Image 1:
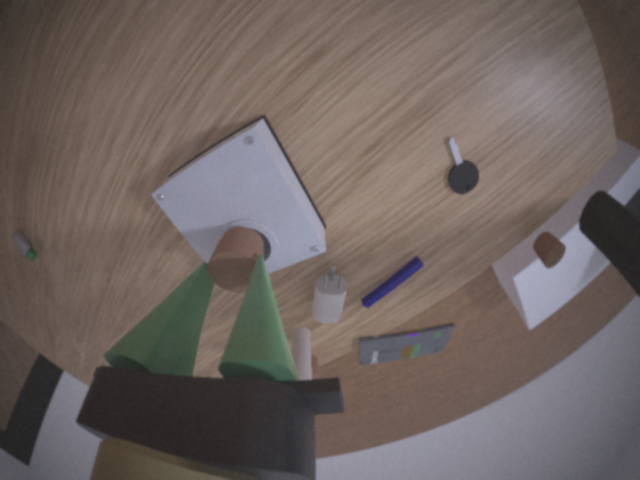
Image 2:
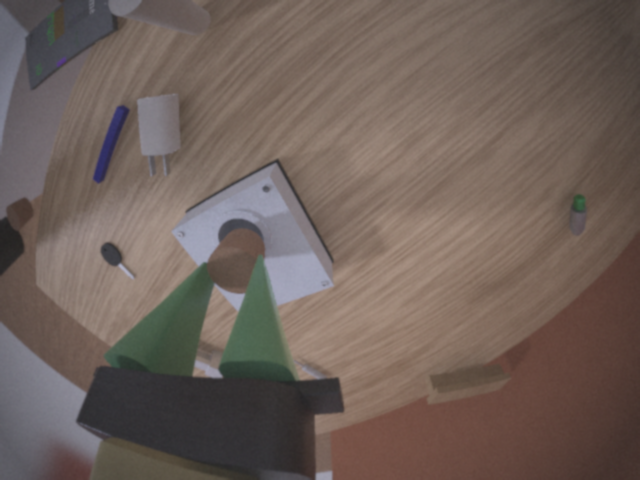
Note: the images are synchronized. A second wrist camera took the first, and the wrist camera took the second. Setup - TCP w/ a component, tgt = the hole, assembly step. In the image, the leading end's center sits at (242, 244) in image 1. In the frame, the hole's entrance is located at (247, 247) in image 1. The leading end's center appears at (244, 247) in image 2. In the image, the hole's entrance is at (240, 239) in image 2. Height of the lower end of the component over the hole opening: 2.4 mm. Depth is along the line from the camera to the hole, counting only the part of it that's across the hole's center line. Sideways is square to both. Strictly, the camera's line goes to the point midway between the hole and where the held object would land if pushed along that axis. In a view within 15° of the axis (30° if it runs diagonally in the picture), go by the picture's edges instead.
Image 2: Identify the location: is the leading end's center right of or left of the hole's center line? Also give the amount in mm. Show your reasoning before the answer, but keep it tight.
Leading end at (244, 247), hole at (240, 239)
Gap along the axis ≈ 2.4 mm
Pushed straight in, it lands at (245, 245)
Its miss has a component of 6.5 px right
Scale that way ≈ 1.48 px/mm
Offset = 6.5 / 1.48 = 4.4 mm
Answer: right, 4.4 mm
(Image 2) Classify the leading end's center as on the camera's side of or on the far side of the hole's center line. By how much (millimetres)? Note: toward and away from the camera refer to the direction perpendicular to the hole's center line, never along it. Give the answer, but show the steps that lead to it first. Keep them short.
Image 2: leading end at (244, 247), hole at (240, 239)
Image 1: leading end at (242, 244), hole at (247, 247)
Let g be the gap along the axis, d the offset away from image 2's camera, and s the offset to the right in image 2
s ≈ 4.4 mm
In image 2 it looks 3.7 mm out along the axis: 0.57 g + 0.82 d - 0.02 s = 3.7
In image 1 it looks -1.1 mm out along the axis: 0.62 g - 0.78 d - 0.07 s = -1.1
Solving: g = 2.4 mm, d = 2.9 mm
Answer: far side, 2.9 mm
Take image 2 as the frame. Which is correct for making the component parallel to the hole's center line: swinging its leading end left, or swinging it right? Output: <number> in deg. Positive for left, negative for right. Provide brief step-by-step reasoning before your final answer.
Leading end at (244, 247)
20 mm back along its center line: (236, 264)
If it were straight, that would be at (237, 265)
The difference has a component of 1.1 px left
At about 1.64 px/mm, that's 1.1 / 1.64 = 0.7 mm
Its rear end leans asin(0.7 / 20) = 2° that way, so its leading end points right
Answer: 2
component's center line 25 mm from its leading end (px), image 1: (235, 270)
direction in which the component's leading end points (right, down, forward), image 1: [-0.04, -0.62, 0.78]
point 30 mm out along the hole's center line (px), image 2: (229, 267)
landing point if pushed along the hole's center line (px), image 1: (243, 242)
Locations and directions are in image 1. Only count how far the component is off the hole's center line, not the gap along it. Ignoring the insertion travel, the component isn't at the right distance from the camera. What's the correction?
Move it farther from the camera.
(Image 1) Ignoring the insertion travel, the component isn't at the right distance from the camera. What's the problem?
It's too close to the camera.
